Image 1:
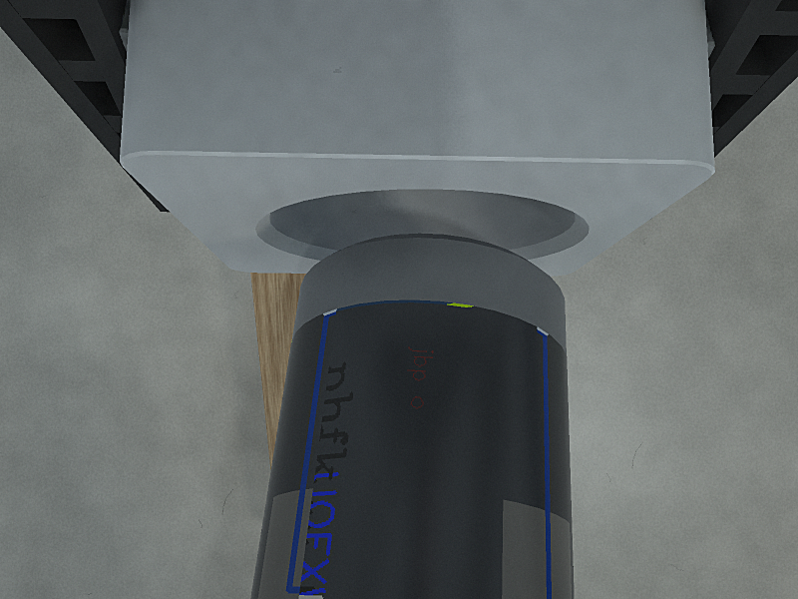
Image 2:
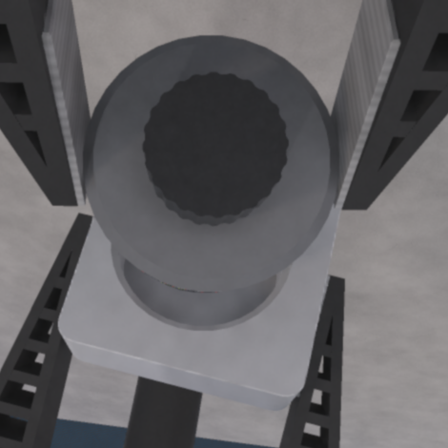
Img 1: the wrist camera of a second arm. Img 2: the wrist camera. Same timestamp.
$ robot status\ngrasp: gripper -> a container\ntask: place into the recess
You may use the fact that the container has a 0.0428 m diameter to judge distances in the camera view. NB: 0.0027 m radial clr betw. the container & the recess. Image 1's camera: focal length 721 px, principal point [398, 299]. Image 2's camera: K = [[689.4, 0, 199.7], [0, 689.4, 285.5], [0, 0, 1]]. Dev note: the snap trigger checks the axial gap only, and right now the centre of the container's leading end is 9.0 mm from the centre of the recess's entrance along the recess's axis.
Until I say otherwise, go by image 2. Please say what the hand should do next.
Swing the container's tail end 19° away from the camera, pivoting on its leading end. Shift the container 0.44 cm towards the camera. Then slide it straight in.
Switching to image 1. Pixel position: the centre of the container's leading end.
[431, 297]
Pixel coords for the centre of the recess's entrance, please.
[421, 237]
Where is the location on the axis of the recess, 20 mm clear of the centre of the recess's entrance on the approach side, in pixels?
[420, 362]
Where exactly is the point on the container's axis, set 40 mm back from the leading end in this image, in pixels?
[415, 551]
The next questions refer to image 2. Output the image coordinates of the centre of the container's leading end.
[200, 215]
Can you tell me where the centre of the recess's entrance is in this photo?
[202, 243]
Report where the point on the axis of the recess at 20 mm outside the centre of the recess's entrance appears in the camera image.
[204, 212]
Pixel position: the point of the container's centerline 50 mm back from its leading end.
[206, 186]
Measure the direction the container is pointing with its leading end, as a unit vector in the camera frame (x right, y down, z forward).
[-0.03, 0.01, 1.00]
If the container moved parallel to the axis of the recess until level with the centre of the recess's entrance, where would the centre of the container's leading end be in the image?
[199, 228]
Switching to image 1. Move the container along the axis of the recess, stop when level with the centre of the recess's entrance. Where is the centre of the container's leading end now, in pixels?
[431, 243]
